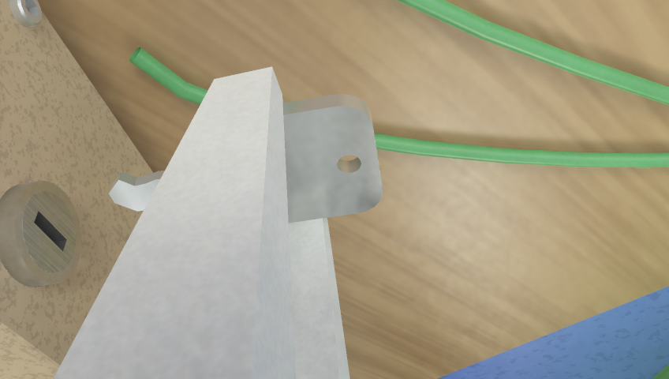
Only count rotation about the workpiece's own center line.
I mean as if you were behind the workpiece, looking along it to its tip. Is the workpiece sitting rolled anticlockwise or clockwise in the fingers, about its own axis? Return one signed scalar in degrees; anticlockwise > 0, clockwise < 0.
0
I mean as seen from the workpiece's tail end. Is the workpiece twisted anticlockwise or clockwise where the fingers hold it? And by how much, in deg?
0°
